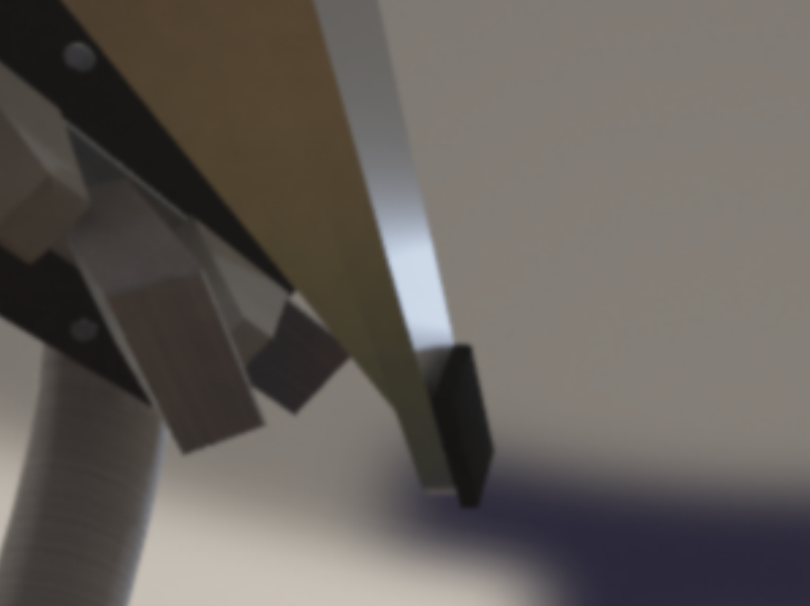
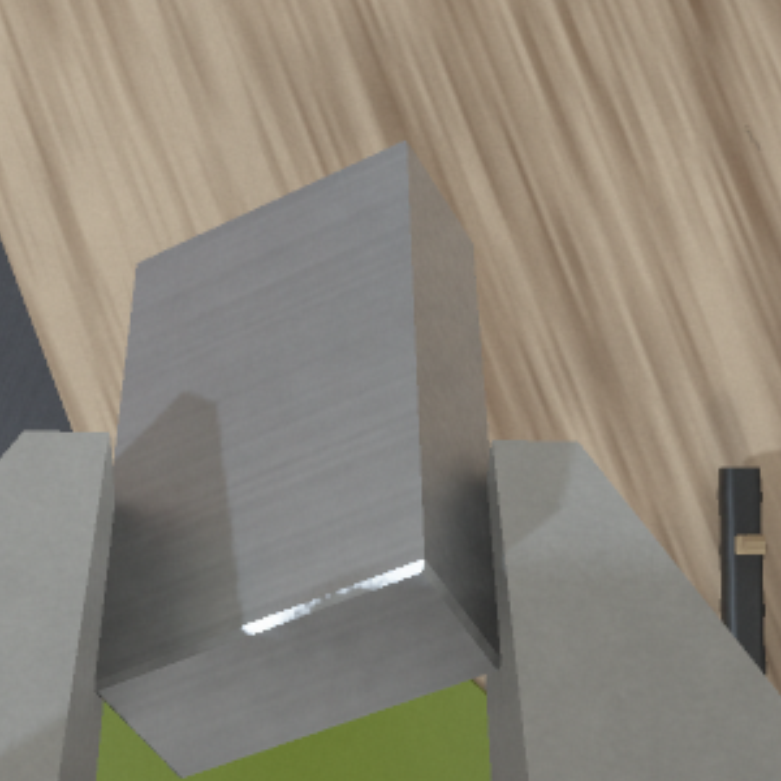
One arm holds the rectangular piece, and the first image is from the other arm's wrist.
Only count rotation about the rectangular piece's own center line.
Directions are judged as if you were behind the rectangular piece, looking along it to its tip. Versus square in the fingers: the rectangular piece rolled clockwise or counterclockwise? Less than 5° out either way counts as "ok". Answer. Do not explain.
Counterclockwise
